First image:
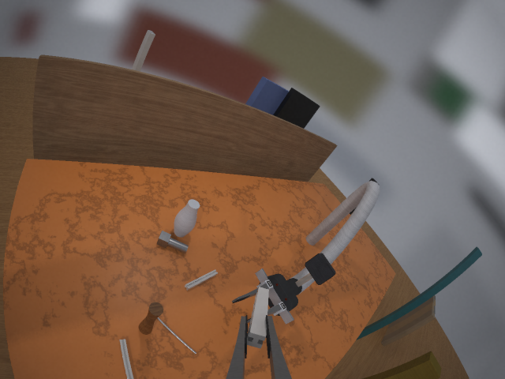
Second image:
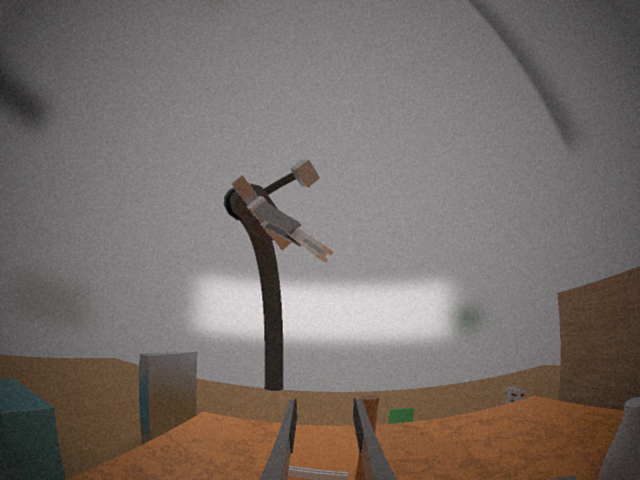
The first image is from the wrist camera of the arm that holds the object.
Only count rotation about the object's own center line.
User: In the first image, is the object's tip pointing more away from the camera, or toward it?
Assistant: Away
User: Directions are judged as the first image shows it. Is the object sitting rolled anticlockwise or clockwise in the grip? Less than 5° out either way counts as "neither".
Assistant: Clockwise
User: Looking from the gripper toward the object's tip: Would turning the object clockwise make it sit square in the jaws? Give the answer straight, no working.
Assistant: No
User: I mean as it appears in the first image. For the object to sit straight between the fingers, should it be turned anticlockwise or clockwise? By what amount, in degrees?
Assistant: Anticlockwise, 18°
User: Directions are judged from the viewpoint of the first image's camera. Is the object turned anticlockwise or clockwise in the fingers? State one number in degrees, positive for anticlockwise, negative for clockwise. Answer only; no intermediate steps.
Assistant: -18
